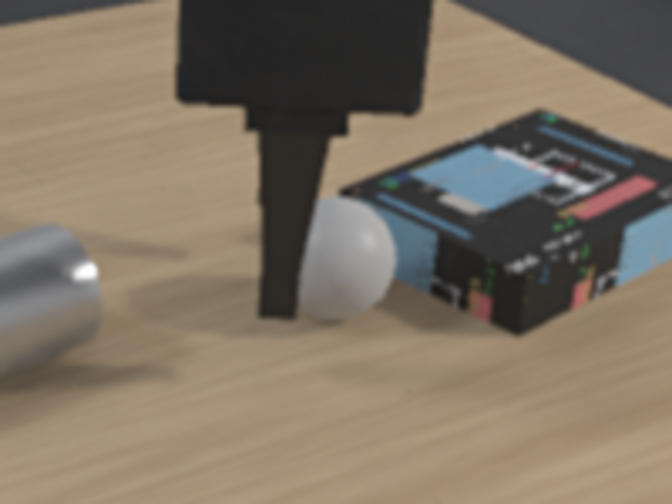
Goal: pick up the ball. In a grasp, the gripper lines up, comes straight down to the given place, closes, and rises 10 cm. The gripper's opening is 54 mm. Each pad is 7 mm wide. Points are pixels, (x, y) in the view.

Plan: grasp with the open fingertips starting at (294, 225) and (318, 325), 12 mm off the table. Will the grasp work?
Yes.
